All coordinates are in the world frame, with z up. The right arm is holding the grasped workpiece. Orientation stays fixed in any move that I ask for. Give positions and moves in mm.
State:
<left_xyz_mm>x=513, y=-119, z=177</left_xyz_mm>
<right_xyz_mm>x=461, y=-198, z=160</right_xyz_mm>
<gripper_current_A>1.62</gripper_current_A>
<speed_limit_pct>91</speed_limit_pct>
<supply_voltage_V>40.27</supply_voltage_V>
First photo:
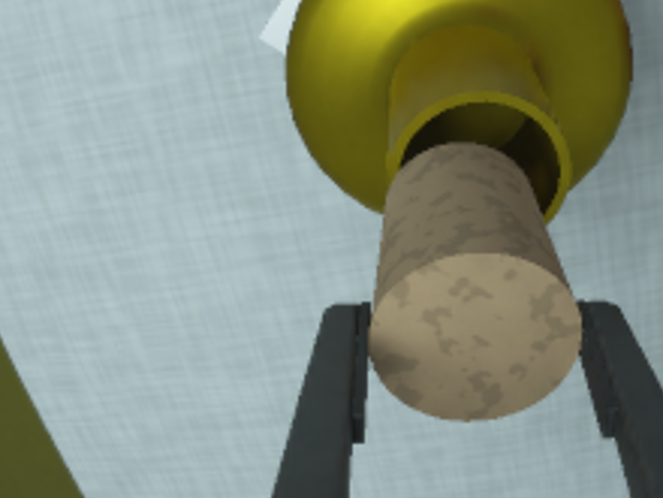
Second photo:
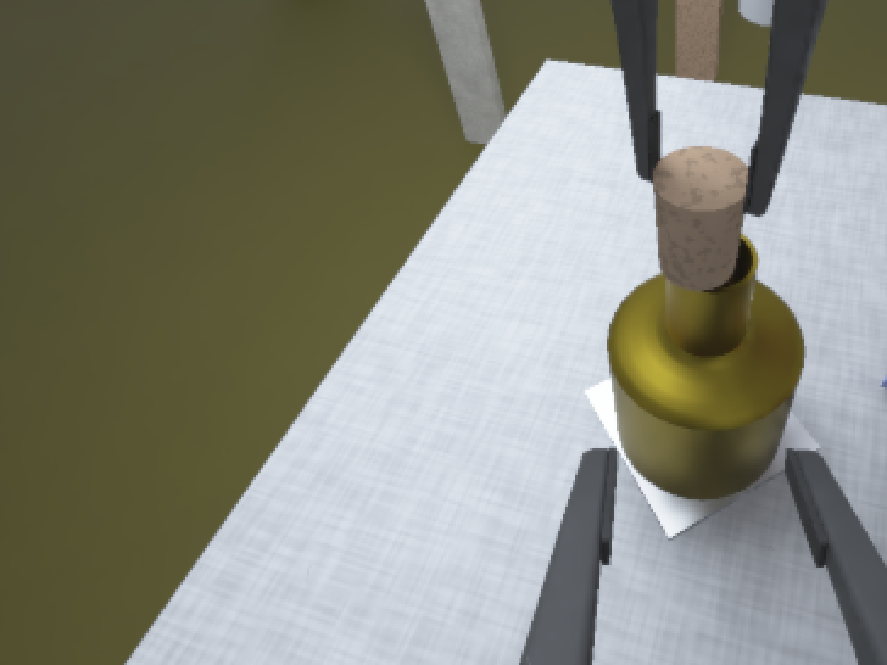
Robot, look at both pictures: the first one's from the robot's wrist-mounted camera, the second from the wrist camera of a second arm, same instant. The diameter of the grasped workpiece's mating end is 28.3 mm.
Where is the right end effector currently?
x=461, y=-198, z=160
